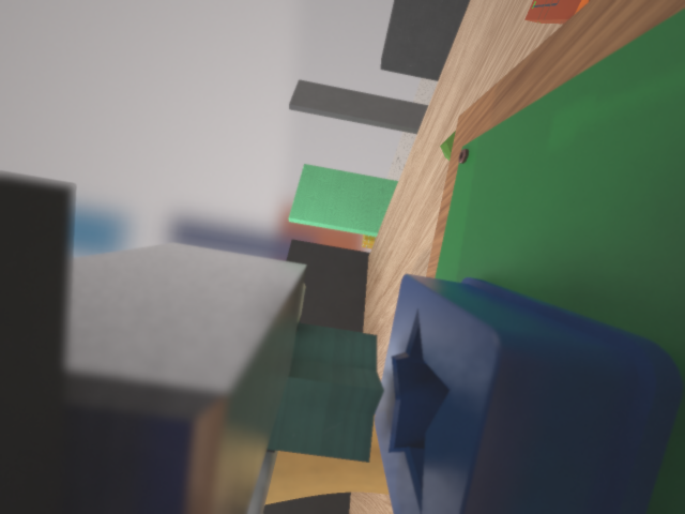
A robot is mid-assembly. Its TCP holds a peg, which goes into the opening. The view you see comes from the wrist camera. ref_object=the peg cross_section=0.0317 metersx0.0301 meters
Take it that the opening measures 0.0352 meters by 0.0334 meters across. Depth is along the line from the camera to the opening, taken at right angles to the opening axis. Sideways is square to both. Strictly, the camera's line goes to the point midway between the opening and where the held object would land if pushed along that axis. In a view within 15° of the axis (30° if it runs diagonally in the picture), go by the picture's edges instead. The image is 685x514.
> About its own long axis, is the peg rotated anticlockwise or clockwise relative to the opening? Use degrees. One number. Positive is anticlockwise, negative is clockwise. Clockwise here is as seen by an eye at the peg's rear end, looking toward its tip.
-2
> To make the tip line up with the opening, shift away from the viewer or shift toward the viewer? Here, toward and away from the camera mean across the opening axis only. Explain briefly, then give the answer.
Tip at [370, 393], opening at [409, 397]
Gap along the axis ≈ 5.0 mm
Pushed straight in, it lands at [386, 395]
Its miss has a component of 22.7 px away from the viewer
Scale that way ≈ 1.12 px/mm
Offset = 22.7 / 1.12 = 20.3 mm
=> Toward
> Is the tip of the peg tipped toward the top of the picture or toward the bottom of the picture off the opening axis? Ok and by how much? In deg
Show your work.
Tip at [370, 393]
20 mm back along its center line: [301, 383]
If it were straight, that would be at [301, 383]
The difference has a component of 0.1 px toward the bottom of the picture
At about 3.83 px/mm, that's 0.1 / 3.83 = 0.0 mm
Its rear end leans asin(0.0 / 20) = 0° that way
=> 0°
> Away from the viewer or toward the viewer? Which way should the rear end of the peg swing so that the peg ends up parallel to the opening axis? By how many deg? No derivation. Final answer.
0°
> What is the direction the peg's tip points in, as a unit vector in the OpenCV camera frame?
[0.98, 0.17, 0.05]
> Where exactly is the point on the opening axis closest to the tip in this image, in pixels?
[388, 393]
